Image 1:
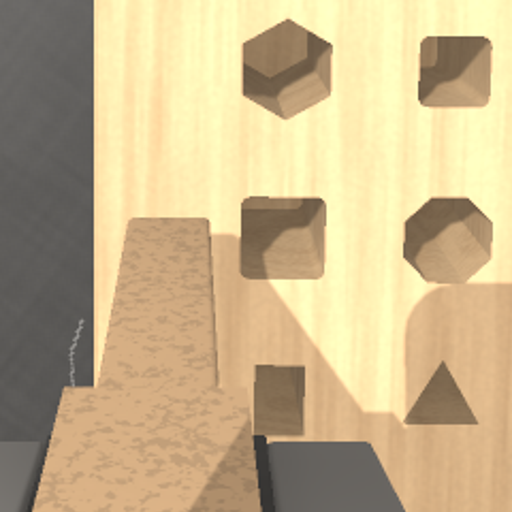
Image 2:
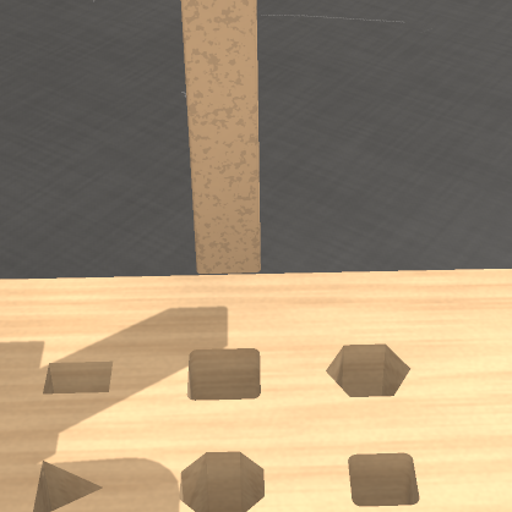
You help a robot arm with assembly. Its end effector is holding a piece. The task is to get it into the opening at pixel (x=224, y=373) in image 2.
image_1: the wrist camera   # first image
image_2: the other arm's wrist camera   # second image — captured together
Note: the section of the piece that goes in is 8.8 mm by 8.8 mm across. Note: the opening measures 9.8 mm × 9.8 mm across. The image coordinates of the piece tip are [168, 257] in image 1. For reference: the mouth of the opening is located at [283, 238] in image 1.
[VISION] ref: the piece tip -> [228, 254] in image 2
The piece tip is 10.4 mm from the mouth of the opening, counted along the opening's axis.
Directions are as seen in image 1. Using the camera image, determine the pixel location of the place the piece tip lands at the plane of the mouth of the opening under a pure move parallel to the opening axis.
[170, 230]
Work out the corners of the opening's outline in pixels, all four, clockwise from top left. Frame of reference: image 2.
[189, 349], [259, 347], [260, 398], [186, 400]
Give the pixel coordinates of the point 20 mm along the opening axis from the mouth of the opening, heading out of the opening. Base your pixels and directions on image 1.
[296, 294]
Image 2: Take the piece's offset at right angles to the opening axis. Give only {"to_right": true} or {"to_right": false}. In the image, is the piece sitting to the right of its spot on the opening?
{"to_right": true}
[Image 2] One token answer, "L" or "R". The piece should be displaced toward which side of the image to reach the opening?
L
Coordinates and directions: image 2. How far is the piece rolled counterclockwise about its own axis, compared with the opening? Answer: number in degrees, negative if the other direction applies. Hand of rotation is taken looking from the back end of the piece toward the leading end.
1
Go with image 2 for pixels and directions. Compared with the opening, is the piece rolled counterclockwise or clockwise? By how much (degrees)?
counterclockwise, 1°
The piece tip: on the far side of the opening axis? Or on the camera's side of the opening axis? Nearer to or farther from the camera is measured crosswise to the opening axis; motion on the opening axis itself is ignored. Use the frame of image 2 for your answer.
far side
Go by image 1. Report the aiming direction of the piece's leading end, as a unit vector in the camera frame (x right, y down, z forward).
[-0.01, -0.14, 0.99]
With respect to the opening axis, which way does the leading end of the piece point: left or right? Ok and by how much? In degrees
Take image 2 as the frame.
0°
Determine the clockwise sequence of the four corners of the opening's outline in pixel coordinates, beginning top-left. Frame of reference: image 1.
[241, 196], [326, 197], [324, 280], [239, 278]
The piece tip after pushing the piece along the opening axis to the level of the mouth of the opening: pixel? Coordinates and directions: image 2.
[230, 310]
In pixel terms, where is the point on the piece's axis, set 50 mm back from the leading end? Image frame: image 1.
[155, 477]
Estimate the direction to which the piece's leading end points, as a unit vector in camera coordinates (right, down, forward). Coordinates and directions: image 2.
[-0.01, 0.82, 0.58]
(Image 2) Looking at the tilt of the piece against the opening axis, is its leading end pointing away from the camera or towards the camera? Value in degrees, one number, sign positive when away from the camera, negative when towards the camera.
0
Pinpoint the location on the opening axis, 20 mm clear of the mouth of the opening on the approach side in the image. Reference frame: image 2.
[219, 258]
